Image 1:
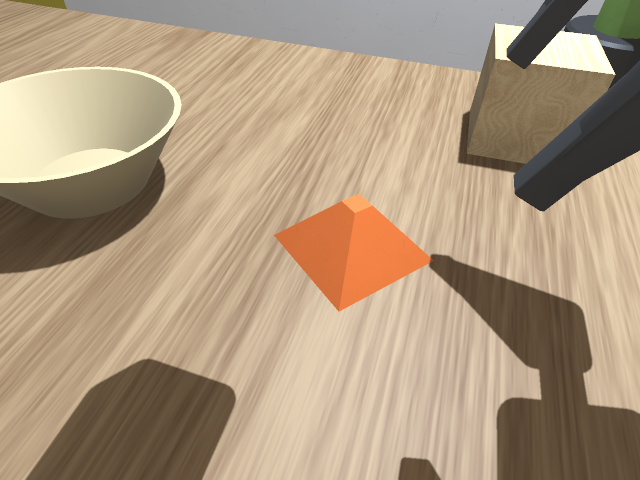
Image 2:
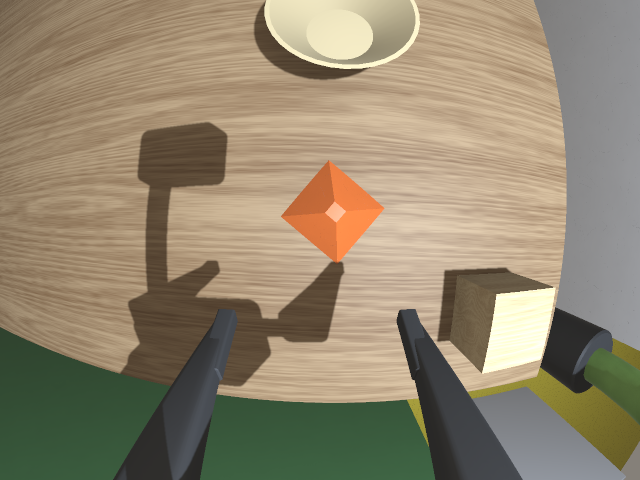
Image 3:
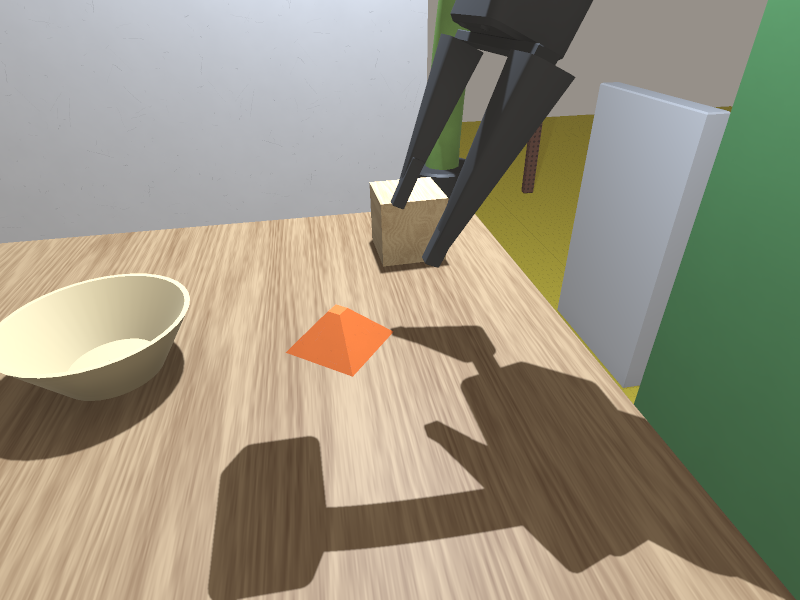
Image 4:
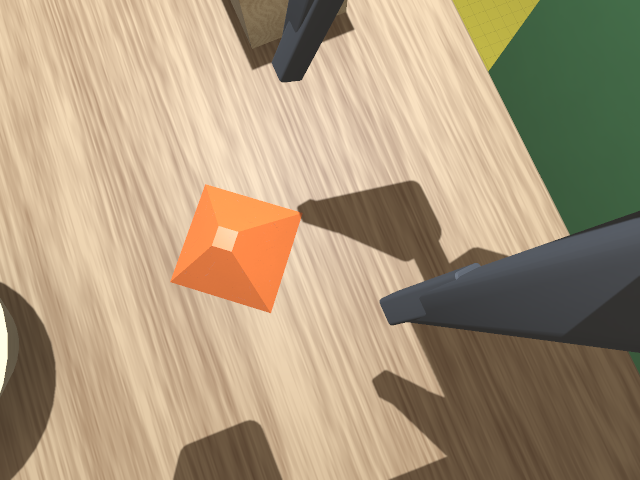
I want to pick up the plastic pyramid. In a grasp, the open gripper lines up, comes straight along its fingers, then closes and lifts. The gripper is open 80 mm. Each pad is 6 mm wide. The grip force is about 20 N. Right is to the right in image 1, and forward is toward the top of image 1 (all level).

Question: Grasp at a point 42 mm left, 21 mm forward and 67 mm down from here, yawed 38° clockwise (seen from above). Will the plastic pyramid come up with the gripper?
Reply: No
